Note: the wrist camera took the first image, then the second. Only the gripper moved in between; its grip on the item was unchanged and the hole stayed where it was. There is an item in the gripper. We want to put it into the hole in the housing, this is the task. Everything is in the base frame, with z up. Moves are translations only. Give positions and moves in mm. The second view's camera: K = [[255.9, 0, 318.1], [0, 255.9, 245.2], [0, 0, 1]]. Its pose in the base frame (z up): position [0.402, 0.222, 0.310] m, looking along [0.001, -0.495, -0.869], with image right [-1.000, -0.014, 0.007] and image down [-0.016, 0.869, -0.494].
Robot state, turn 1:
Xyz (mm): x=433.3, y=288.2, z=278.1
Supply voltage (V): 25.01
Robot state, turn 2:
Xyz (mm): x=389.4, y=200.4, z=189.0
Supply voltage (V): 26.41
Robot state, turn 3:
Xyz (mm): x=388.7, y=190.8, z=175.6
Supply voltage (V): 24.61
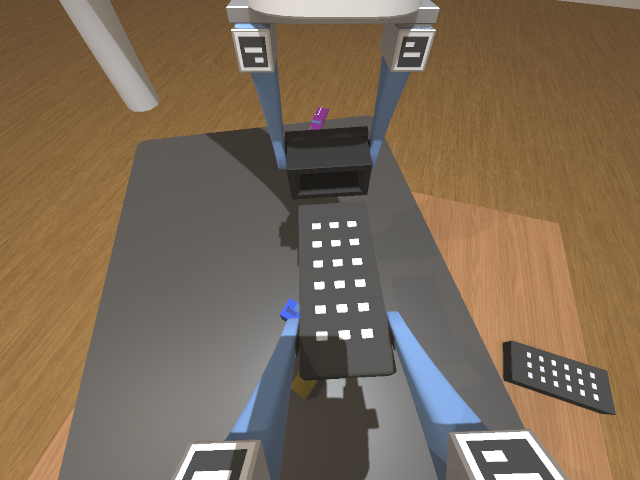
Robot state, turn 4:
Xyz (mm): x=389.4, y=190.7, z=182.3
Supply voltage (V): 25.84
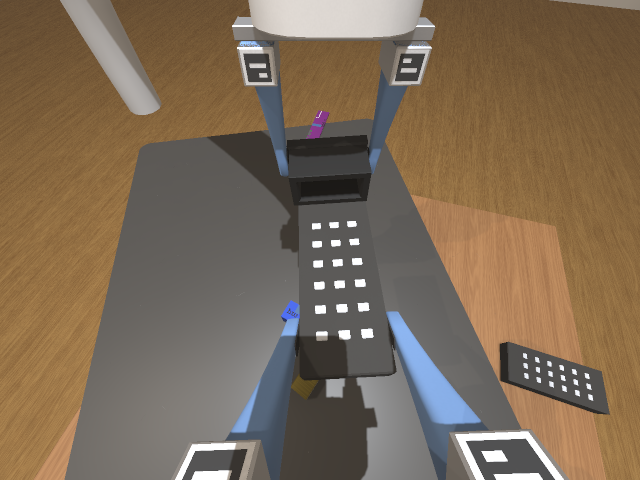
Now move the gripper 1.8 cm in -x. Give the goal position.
x=371.4, y=190.7, z=182.3
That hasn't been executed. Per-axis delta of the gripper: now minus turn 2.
x=0.0, y=-9.7, z=-6.7
